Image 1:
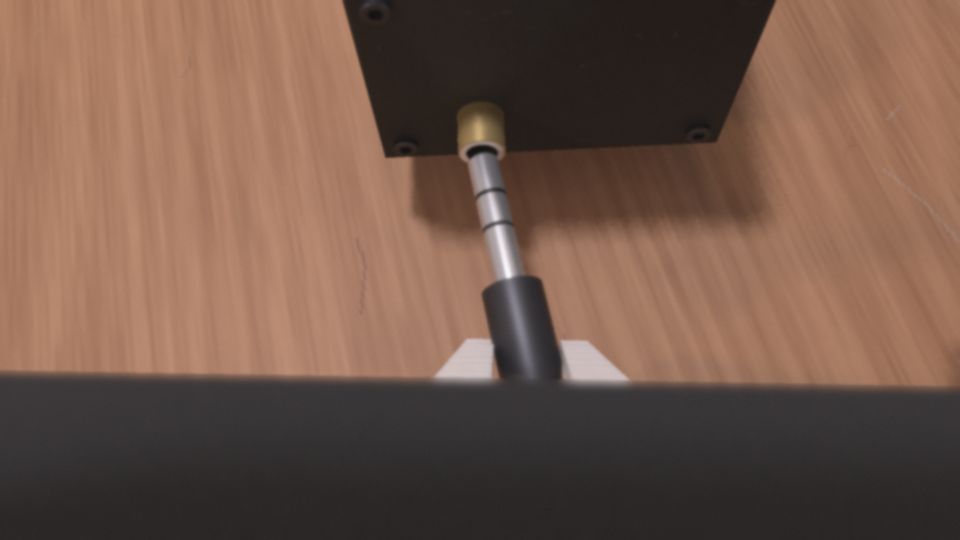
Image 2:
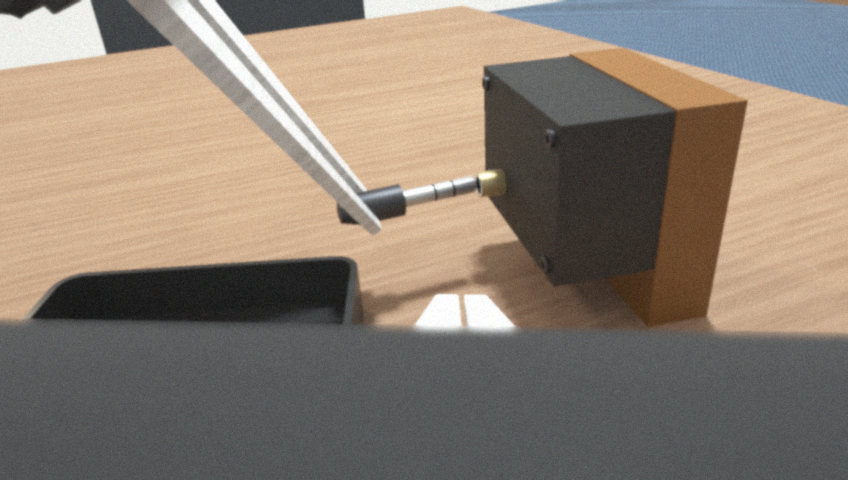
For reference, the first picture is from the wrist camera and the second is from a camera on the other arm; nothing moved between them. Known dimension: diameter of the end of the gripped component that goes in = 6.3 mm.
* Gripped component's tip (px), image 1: [482, 158]
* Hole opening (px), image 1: [482, 153]
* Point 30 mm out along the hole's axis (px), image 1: [486, 285]
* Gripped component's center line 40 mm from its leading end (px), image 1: [523, 337]
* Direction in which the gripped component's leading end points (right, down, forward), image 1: [-0.19, -0.89, 0.40]
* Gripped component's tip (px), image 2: [474, 183]
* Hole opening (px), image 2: [478, 184]
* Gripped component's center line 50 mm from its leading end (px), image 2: [349, 211]
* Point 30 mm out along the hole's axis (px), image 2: [402, 195]
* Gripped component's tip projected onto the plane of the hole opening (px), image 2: [478, 183]
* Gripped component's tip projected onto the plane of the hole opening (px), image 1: [481, 151]
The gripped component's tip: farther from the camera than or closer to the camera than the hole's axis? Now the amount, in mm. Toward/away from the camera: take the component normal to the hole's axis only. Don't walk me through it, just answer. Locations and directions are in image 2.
Closer, 0.3 mm
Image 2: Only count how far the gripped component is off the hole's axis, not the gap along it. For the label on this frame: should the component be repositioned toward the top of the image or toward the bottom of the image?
Bottom
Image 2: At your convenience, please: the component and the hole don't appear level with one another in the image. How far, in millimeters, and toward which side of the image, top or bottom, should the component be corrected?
Toward the bottom, 0.6 mm
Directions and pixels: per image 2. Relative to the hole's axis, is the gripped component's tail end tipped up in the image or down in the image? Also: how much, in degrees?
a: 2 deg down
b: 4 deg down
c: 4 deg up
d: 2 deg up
b
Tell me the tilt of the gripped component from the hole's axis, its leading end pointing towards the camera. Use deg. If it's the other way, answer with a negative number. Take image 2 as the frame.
-8
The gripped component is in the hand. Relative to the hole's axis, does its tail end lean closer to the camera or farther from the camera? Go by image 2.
Closer
